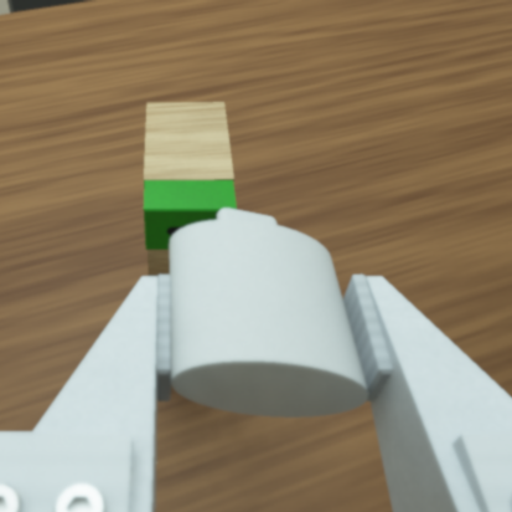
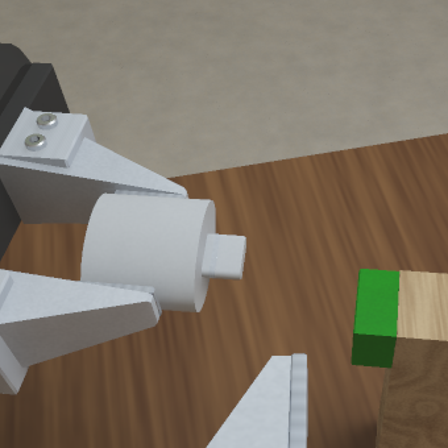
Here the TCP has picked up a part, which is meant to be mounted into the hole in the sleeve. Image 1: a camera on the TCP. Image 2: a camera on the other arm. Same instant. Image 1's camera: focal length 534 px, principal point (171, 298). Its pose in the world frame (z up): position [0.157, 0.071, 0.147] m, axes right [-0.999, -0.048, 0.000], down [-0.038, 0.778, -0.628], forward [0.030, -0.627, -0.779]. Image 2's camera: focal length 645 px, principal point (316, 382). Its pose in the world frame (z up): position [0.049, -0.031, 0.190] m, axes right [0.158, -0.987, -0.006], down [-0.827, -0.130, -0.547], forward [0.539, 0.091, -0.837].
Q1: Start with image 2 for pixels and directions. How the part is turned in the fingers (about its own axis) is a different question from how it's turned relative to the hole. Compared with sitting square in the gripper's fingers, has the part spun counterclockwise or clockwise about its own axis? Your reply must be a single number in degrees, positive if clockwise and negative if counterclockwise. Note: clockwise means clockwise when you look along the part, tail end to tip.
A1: +15
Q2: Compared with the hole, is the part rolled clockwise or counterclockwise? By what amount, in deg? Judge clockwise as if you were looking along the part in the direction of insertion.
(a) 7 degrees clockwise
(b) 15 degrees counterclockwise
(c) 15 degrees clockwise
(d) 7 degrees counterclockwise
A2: c
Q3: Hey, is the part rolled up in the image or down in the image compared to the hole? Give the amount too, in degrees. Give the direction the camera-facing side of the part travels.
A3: 15 degrees down
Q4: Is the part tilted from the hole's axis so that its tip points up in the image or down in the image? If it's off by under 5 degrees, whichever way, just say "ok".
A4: ok
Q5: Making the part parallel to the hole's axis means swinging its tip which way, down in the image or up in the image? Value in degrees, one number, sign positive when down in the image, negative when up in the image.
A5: 0
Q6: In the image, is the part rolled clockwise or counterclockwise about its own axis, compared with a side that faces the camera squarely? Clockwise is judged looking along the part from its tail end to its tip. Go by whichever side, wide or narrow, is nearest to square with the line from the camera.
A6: counterclockwise
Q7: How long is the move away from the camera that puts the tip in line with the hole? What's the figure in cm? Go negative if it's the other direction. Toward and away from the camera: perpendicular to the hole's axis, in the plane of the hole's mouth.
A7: +2.65
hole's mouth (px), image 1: (189, 231)
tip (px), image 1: (246, 217)
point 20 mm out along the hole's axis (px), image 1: (191, 295)
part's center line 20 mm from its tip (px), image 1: (260, 310)
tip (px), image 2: (243, 258)
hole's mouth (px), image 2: (354, 316)
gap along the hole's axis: 2.57 cm
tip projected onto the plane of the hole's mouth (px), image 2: (357, 266)
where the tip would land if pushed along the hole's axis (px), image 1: (234, 130)
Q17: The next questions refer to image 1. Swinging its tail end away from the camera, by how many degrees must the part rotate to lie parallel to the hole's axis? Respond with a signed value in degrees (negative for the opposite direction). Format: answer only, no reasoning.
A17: 0
